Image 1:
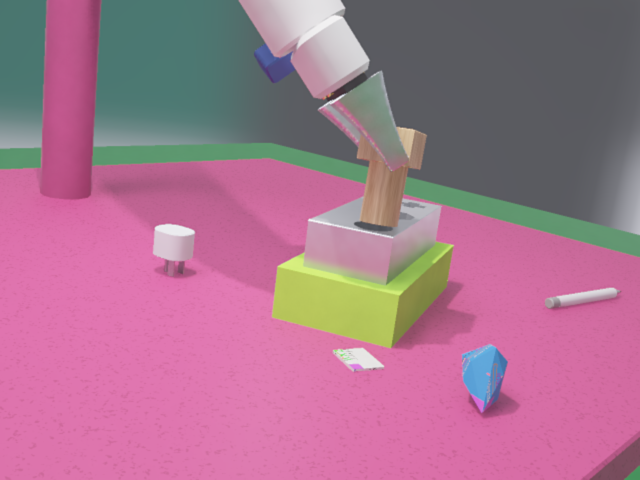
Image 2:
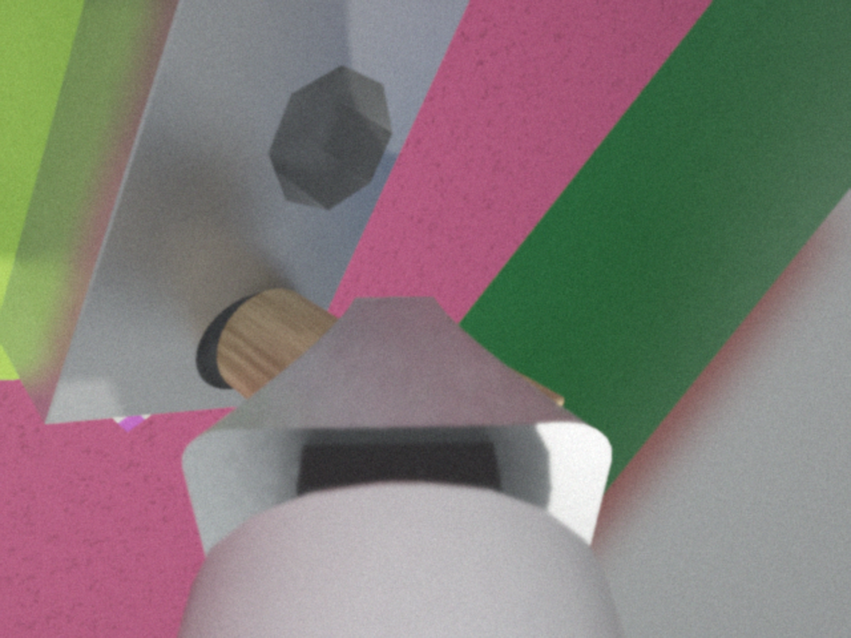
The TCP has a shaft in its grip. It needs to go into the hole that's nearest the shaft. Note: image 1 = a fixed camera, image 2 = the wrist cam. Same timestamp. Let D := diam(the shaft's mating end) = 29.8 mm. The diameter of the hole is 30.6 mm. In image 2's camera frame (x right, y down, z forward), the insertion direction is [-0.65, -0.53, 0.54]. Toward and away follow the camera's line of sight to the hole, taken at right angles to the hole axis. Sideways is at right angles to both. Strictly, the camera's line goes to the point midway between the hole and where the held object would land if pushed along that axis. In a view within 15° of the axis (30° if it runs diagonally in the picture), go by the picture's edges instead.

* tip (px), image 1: (378, 223)
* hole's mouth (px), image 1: (373, 226)
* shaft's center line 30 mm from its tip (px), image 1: (385, 185)
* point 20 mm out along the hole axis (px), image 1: (376, 200)
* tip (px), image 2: (268, 341)
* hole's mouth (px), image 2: (250, 342)
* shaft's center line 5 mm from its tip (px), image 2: (279, 349)
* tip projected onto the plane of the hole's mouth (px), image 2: (263, 336)
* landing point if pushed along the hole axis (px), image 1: (378, 226)
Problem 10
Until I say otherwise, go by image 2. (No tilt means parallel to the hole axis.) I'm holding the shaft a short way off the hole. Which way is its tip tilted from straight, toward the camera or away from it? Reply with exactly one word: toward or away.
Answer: away
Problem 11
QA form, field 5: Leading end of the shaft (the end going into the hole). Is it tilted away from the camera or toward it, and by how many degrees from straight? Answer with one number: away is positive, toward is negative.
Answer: 6°
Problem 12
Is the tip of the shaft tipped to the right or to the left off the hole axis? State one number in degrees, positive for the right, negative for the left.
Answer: -7
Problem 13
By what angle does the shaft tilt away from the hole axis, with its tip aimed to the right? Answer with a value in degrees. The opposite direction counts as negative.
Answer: -7
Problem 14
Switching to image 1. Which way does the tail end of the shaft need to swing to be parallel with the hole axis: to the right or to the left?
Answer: left
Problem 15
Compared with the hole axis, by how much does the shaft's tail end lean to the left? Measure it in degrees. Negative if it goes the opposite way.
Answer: -2
